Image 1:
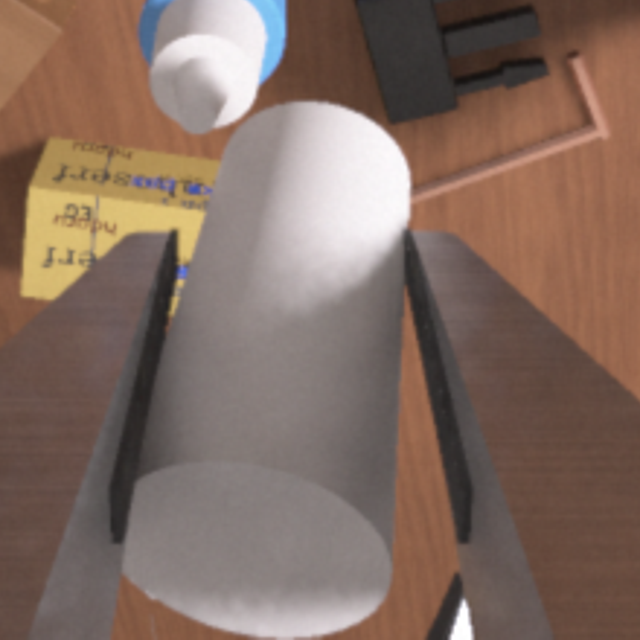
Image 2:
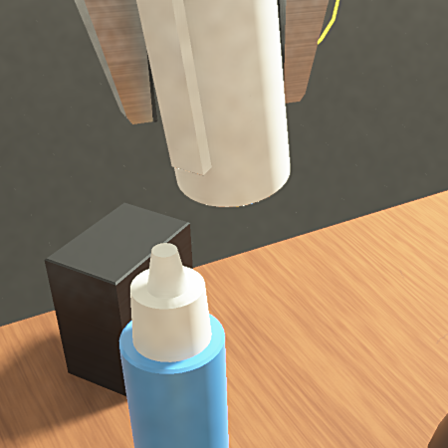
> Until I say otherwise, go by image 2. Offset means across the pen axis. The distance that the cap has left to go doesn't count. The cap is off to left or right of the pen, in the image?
Right
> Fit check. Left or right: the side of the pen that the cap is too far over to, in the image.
Right
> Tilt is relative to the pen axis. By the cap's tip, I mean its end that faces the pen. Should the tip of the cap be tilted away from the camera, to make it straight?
No
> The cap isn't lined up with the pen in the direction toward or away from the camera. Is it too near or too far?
Too far
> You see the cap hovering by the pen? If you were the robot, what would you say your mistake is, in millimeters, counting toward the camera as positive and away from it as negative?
-5.0 mm
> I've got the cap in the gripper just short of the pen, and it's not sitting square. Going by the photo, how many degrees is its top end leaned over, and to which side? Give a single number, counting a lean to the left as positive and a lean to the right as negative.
6°
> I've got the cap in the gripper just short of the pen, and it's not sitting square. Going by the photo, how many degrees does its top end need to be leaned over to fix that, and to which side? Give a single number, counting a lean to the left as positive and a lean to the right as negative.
-6°
